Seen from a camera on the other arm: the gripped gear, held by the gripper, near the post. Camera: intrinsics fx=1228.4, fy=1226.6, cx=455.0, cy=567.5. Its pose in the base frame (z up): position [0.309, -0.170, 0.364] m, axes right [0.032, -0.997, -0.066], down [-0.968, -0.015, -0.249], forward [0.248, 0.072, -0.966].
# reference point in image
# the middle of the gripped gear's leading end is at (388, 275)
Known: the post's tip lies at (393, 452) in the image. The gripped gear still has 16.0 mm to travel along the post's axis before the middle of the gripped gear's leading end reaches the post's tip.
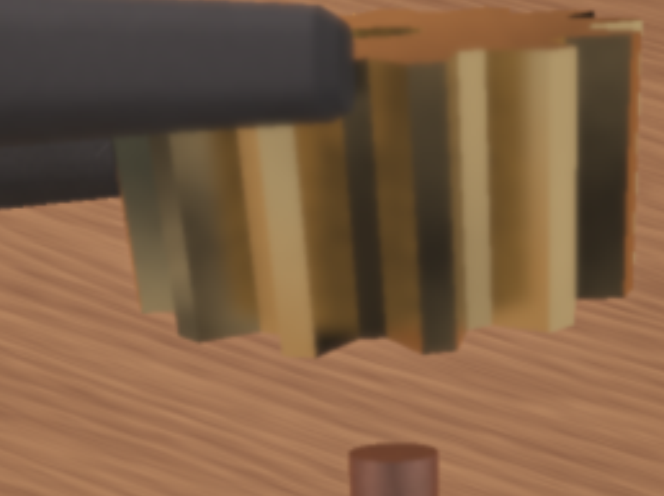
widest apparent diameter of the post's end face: 89 px
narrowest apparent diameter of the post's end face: 19 px
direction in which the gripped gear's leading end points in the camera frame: [0.04, 0.87, 0.48]
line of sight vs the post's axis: 77°
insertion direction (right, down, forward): [0.01, 0.95, 0.31]
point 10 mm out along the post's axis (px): (390, 346)
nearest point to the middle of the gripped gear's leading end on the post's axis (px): (389, 280)
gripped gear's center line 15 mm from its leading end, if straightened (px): (384, 108)

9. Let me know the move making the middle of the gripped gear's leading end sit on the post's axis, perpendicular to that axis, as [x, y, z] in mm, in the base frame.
[-2.8, -0.7, 4.5]

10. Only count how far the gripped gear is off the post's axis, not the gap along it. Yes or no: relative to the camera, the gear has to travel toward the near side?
Yes

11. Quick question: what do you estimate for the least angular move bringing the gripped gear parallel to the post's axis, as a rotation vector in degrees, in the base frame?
[0, 11, -1]

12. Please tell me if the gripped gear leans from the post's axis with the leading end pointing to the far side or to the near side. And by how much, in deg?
11° to the far side

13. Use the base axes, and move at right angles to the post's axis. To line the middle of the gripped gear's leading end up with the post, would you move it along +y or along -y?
-y

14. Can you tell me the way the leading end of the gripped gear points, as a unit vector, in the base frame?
[-0.73, -0.02, -0.69]

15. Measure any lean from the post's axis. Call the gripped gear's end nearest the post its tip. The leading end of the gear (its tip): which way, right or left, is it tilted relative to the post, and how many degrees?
Right, 2°
